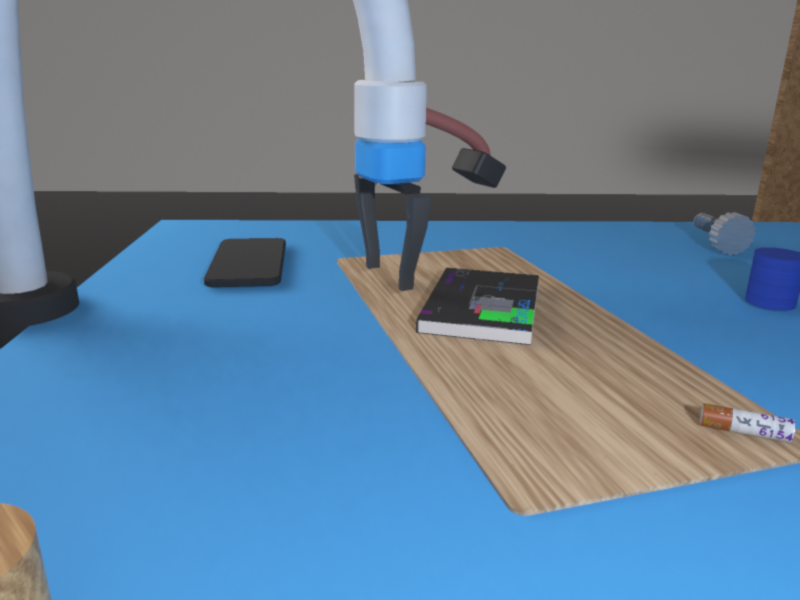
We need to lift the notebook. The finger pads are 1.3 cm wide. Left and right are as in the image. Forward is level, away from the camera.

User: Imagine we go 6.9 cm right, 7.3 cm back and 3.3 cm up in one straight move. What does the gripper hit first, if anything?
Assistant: Nothing
